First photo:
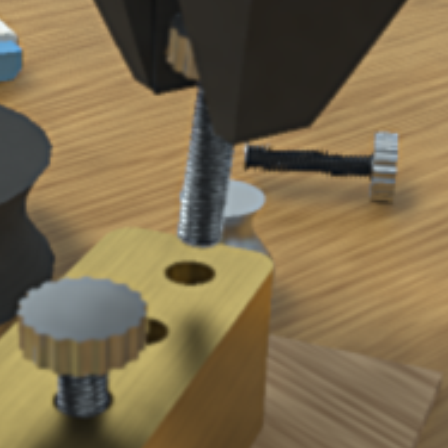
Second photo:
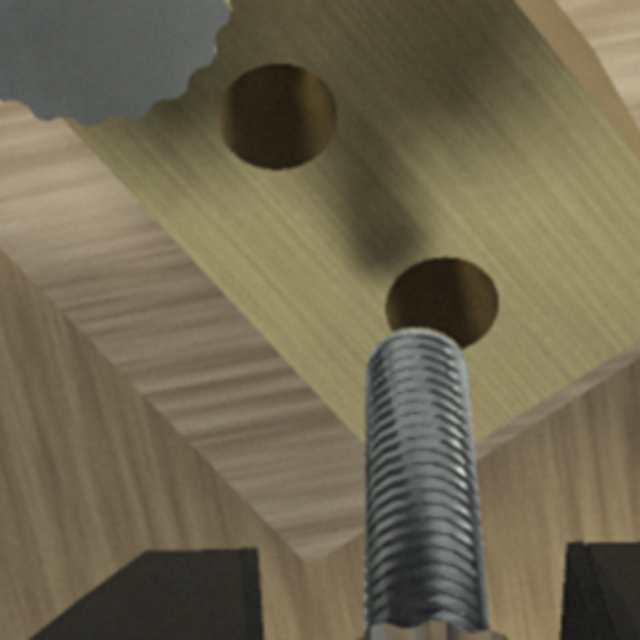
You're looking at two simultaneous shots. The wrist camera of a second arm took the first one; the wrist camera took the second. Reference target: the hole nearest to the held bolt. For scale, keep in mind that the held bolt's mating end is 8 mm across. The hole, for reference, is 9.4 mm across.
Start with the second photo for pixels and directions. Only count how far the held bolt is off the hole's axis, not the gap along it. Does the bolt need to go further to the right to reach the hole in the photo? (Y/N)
Y
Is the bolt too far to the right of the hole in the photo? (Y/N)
N
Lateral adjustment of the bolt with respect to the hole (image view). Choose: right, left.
Right
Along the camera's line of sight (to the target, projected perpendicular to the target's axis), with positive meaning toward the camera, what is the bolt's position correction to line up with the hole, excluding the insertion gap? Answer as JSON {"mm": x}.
{"mm": -1.2}
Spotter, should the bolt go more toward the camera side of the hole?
No
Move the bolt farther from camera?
Yes
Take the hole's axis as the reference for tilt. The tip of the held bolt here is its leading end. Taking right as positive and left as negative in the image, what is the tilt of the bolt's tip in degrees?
7°
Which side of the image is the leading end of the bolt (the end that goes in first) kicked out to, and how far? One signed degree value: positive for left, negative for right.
-7°
